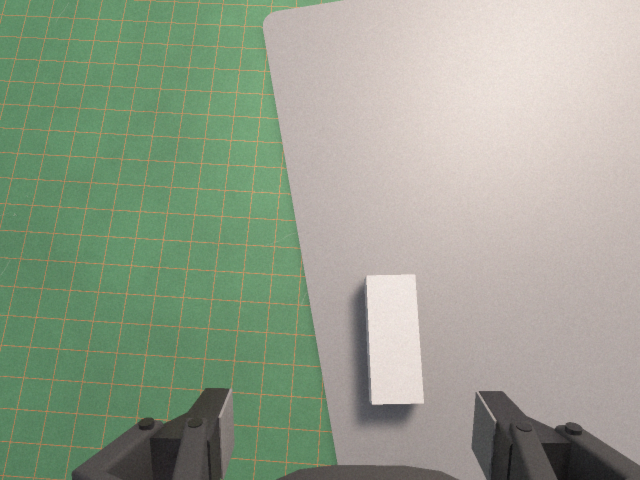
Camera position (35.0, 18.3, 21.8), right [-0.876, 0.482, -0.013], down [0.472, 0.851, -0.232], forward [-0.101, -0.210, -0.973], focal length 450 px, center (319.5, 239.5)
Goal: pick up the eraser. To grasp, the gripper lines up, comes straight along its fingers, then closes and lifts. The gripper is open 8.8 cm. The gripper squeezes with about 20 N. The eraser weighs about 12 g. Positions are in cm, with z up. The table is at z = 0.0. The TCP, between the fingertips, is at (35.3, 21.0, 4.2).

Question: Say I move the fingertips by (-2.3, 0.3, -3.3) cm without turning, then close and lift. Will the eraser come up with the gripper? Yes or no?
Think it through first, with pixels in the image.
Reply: Open fingertips: (297, 386) and (496, 388)
Their height above the table: 0.9 cm
Way in: clear.
The fingers overlap it by 0.6 cm from their tips.
Width at the pads: 2.2 cm
Once gripped, the pads press on it head-on.
Weight: about 12 g
Center of mass: (392, 337)
The pads can hold that.
Answer: Yes
